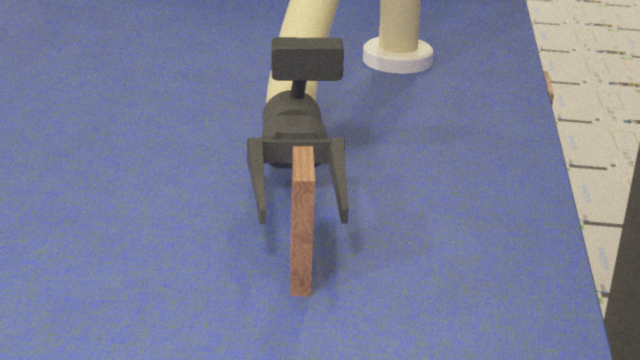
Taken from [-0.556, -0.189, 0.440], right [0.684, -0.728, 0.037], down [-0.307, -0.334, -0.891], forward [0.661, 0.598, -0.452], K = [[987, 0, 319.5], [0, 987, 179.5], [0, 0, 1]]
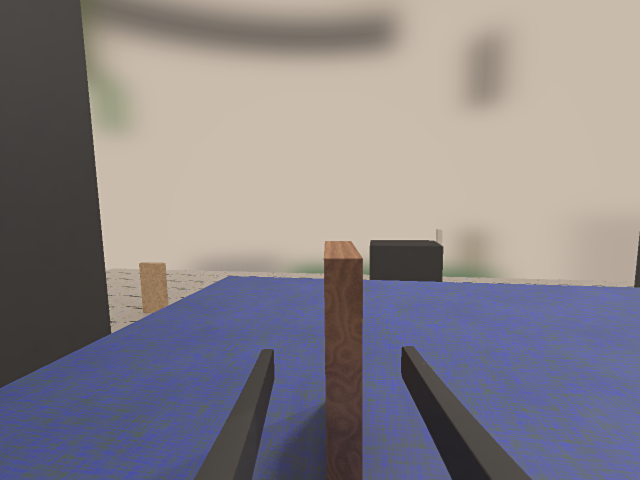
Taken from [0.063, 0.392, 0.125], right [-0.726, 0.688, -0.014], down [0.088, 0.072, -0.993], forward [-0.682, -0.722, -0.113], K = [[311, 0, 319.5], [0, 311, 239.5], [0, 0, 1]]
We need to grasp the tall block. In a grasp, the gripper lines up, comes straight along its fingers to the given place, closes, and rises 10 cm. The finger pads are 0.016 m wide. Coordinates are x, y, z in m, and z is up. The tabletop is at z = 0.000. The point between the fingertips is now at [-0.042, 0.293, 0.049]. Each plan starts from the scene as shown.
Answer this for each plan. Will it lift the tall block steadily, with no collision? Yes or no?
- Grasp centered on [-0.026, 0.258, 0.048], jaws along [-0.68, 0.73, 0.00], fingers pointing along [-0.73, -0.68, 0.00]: No
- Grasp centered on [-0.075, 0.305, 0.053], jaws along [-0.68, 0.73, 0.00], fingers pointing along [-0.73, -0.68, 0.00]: No
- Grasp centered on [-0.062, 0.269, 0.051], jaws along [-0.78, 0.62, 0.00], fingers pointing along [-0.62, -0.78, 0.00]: Yes
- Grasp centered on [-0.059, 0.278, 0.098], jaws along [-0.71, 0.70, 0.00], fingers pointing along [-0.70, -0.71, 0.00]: Yes
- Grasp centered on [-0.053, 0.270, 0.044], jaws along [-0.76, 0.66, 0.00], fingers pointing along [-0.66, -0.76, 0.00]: Yes
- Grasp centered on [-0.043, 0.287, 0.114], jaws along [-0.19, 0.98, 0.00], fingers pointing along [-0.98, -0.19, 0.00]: No
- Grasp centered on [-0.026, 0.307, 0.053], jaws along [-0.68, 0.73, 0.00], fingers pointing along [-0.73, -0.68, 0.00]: No
